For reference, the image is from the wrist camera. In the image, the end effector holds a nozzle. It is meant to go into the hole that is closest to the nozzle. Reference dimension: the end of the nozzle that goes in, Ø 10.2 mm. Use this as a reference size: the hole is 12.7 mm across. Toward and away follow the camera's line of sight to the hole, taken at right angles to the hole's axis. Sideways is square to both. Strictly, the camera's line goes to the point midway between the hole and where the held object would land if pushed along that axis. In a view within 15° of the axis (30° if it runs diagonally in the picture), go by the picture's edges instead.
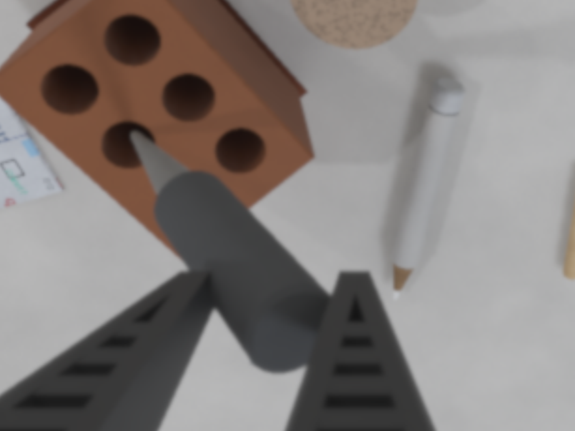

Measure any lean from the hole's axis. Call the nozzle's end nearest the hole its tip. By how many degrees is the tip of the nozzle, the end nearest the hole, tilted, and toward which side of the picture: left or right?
16.5° to the left
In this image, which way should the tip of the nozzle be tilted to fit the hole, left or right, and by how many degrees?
Right, 16.5 degrees
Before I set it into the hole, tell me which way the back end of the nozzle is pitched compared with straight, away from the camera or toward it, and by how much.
Toward the camera by 8.4°
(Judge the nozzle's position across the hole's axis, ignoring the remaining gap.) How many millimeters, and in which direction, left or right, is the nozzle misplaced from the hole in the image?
0.8 mm, right
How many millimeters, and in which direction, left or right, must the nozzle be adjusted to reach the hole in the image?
0.8 mm, left
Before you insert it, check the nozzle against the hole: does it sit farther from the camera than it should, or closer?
Closer
